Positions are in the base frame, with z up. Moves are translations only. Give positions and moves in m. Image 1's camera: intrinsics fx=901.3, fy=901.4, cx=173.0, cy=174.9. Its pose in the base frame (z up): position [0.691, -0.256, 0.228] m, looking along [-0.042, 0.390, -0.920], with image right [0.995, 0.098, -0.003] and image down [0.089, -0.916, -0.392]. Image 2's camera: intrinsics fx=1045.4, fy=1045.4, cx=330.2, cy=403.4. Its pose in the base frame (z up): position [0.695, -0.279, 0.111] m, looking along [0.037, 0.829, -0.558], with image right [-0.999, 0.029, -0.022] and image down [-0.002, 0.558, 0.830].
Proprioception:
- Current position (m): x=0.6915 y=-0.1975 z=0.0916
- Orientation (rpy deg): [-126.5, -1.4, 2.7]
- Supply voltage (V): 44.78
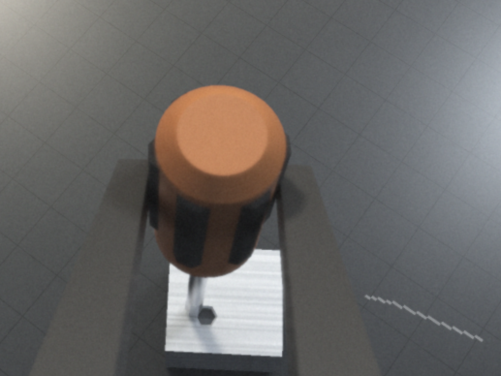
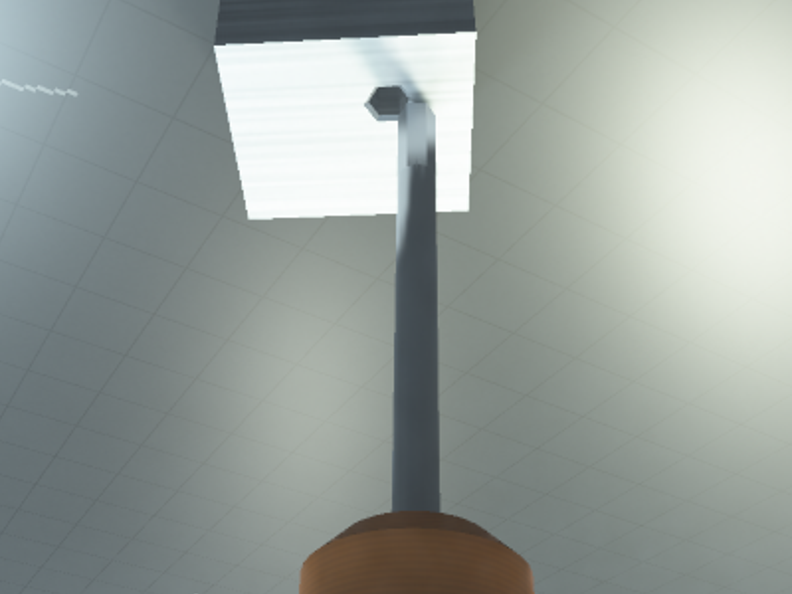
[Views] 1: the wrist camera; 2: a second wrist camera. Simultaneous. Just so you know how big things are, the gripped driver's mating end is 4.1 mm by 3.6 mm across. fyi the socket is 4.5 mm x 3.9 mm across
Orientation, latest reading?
[-126.5, -1.4, 2.7]
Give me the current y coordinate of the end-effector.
-0.1975
